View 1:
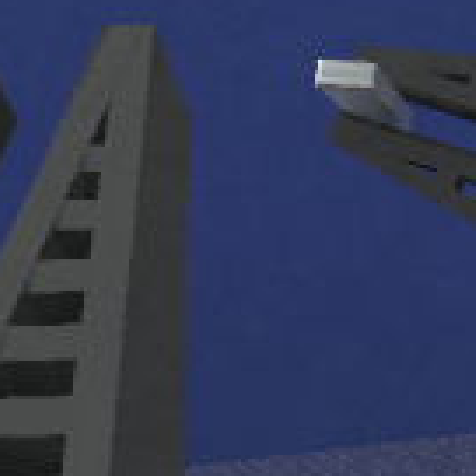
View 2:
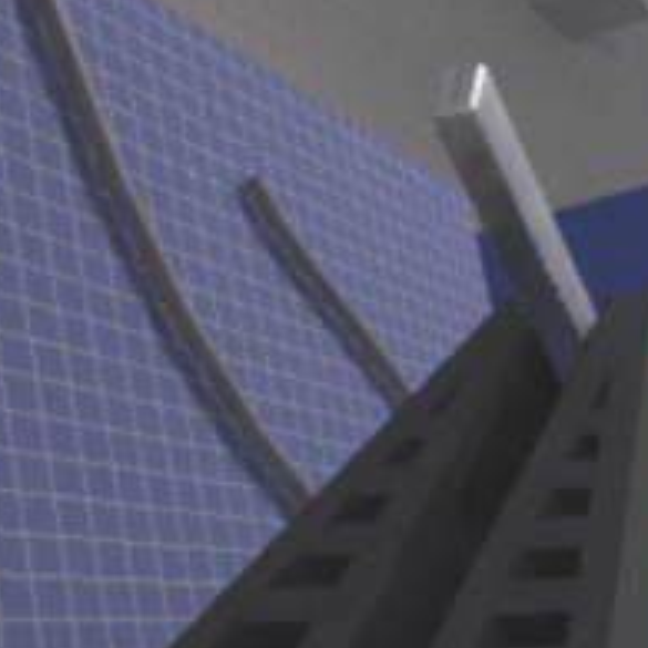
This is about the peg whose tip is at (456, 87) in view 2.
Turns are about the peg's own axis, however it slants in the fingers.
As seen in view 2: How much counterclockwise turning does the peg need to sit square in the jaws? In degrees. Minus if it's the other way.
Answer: -14
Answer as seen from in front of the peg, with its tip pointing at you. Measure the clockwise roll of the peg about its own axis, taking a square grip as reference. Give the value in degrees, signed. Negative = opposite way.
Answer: -14
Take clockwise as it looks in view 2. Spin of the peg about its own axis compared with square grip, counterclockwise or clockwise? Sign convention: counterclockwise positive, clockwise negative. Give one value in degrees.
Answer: 14
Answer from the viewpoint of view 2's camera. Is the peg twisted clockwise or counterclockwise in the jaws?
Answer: counterclockwise
